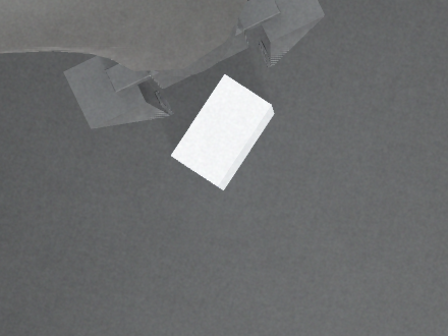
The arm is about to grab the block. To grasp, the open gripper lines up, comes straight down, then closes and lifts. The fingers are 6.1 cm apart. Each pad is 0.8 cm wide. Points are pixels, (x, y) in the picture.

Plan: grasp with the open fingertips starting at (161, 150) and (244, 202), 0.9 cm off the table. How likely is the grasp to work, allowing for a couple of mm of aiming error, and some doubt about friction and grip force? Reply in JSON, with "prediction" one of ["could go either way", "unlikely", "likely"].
{"prediction": "likely"}
